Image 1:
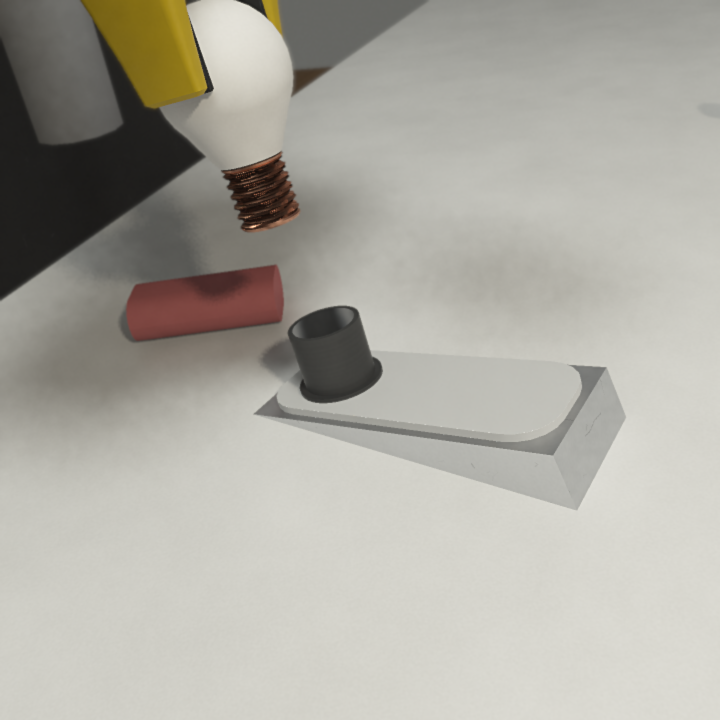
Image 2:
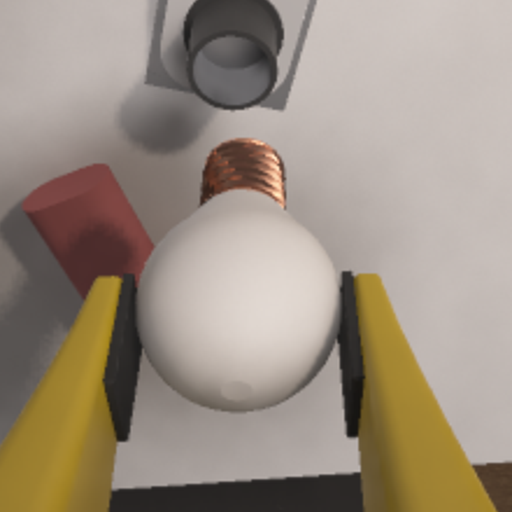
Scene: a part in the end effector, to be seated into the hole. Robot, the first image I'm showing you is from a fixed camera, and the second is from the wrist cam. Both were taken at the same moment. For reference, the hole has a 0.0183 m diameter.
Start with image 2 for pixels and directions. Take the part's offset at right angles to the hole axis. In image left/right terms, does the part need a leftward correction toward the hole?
Yes
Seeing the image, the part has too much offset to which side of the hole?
The right
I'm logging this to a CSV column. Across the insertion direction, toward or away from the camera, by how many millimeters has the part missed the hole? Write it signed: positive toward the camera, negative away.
-4
